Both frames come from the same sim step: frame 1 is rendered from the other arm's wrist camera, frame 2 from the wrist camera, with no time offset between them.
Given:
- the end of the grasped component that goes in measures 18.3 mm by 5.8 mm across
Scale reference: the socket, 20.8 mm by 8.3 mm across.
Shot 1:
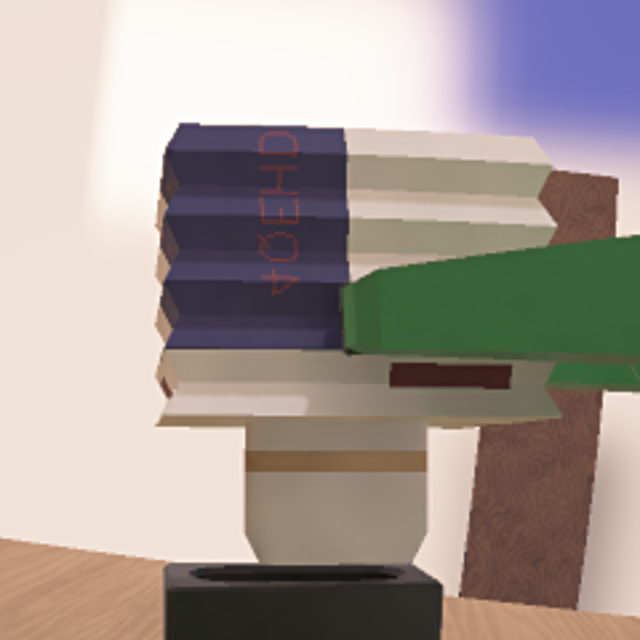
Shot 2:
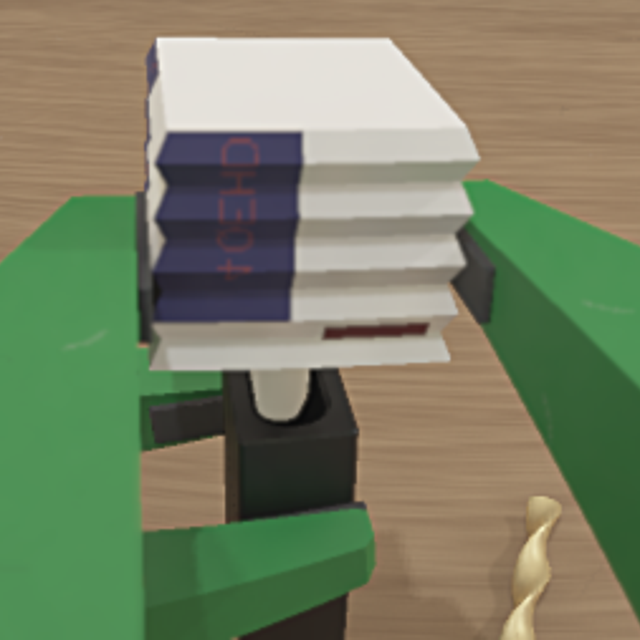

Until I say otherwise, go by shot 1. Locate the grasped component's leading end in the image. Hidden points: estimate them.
(336, 562)
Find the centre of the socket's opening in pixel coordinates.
(298, 573)
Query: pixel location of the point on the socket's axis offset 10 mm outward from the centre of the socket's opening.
(299, 473)
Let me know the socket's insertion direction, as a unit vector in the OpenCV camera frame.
[0.00, 1.00, 0.05]
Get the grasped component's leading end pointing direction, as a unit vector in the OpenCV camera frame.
[0.00, 1.00, -0.03]
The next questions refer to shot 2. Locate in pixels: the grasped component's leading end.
(273, 383)
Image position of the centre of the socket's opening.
(284, 376)
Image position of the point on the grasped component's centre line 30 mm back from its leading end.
(289, 157)
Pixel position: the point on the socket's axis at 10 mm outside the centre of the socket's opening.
(284, 308)
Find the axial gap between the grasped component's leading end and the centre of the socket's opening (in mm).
1.3 mm
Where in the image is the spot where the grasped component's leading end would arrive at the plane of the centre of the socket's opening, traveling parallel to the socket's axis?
(273, 392)
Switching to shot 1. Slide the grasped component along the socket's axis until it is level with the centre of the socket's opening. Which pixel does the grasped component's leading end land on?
(335, 575)
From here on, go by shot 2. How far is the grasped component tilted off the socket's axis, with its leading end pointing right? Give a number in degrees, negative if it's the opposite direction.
-4
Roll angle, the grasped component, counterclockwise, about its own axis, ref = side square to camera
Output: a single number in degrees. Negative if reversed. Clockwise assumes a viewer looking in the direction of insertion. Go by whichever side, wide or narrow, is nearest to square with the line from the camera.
10
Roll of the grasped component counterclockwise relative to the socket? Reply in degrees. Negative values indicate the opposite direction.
0
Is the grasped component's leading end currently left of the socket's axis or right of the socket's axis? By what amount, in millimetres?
left, 1.4 mm
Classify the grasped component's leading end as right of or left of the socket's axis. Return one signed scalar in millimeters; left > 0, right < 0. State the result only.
1.4
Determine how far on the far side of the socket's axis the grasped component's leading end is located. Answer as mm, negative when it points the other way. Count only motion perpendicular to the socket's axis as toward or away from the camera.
-3.7
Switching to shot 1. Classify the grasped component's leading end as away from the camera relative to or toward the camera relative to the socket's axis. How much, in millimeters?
toward, 1.3 mm
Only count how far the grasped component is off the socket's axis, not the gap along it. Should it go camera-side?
No.
